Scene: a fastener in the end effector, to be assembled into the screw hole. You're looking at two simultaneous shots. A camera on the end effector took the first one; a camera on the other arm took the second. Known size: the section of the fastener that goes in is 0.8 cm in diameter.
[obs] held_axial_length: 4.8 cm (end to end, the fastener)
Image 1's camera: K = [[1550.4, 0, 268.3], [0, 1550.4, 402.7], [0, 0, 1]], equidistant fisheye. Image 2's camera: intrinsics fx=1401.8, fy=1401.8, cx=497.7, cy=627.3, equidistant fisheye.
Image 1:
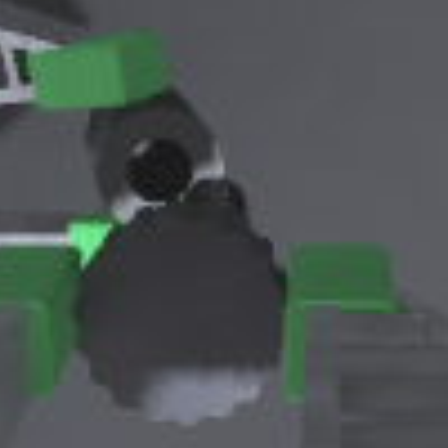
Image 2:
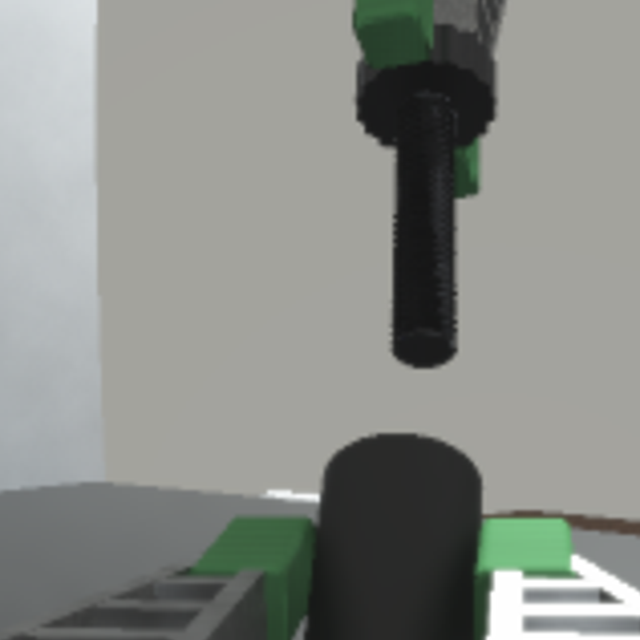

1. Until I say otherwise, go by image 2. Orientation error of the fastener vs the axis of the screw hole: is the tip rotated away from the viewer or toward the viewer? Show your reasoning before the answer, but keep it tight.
Tip at (424, 351)
30 mm back along its center line: (425, 164)
If it were straight, that would be at (436, 194)
The difference has a component of 32.2 px toward the viewer
At about 5.89 px/mm, that's 32.2 / 5.89 = 5.5 mm
Its back end leans asin(5.5 / 30) = 11° that way, so its tip points away from the viewer
=> Away
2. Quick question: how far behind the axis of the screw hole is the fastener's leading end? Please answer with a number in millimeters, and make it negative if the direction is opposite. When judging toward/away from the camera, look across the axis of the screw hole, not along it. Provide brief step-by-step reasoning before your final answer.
Tip at (424, 351), screw hole at (402, 486)
Gap along the axis ≈ 24.2 mm
Pushed straight in, it lands at (412, 510)
Its miss has a component of 24.0 px away from the viewer
Scale that way ≈ 5.9 px/mm
Offset = 24.0 / 5.9 = 4.1 mm
=> 4.1
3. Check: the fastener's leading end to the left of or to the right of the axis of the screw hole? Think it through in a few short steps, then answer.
Tip at (424, 351), screw hole at (402, 486)
Gap along the axis ≈ 24.2 mm
Pushed straight in, it lands at (412, 510)
Its miss has a component of 11.6 px to the right
Scale that way ≈ 9.39 px/mm
Offset = 11.6 / 9.39 = 1.2 mm
=> Right
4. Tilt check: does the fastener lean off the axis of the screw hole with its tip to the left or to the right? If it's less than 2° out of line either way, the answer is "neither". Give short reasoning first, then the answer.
Tip at (424, 351)
30 mm back along its center line: (425, 164)
If it were straight, that would be at (436, 194)
The difference has a component of 13.4 px to the left
At about 7.6 px/mm, that's 13.4 / 7.6 = 1.8 mm
Its back end leans asin(1.8 / 30) = 3° that way, so its tip points to the right
=> Right
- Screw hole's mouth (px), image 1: (160, 171)
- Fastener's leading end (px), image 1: (214, 207)
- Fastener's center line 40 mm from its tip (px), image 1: (186, 298)
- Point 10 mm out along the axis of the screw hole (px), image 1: (167, 186)
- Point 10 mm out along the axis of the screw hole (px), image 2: (408, 416)
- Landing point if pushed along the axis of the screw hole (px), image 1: (191, 169)
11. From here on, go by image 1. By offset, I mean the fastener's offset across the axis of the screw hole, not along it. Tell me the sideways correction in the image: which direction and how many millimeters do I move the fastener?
Left, 4.2 mm
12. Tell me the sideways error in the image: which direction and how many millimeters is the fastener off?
Right, 4.2 mm
